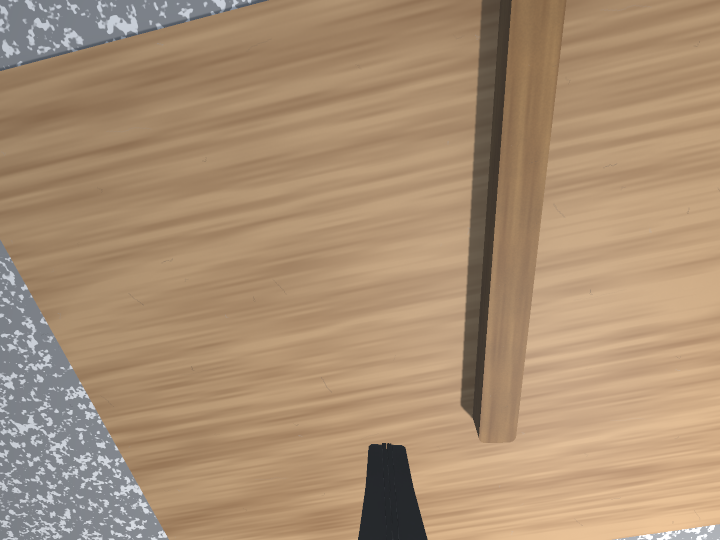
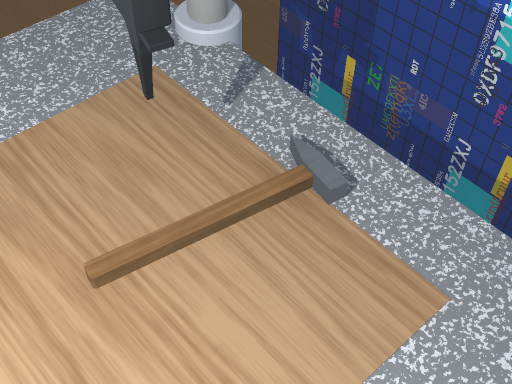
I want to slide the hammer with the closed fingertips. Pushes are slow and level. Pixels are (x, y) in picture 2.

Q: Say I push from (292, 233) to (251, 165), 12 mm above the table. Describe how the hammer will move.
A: It slides, and turns clockwise by about 45° (seen from above).
